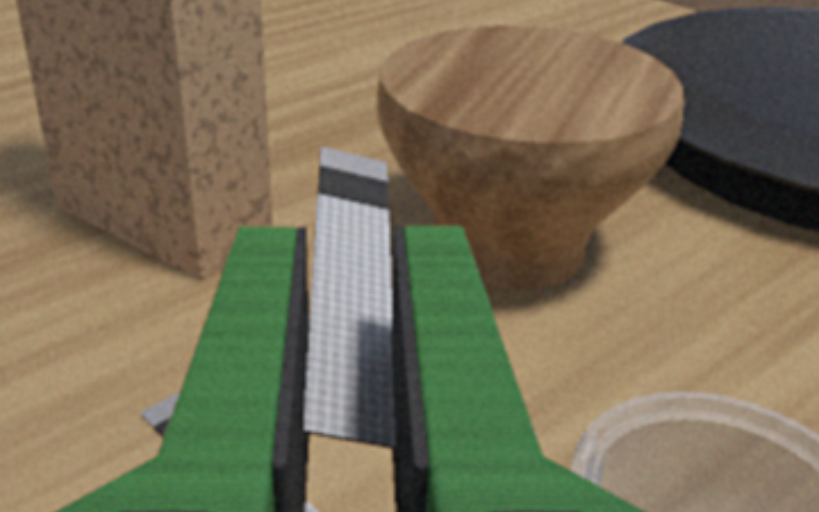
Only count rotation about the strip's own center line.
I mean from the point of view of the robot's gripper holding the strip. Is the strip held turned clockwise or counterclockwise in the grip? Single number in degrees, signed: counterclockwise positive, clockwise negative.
-16.1
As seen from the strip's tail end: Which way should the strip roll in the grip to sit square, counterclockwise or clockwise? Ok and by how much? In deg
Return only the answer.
16.1° counterclockwise
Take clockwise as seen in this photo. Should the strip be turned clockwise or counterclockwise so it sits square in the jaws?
Counterclockwise
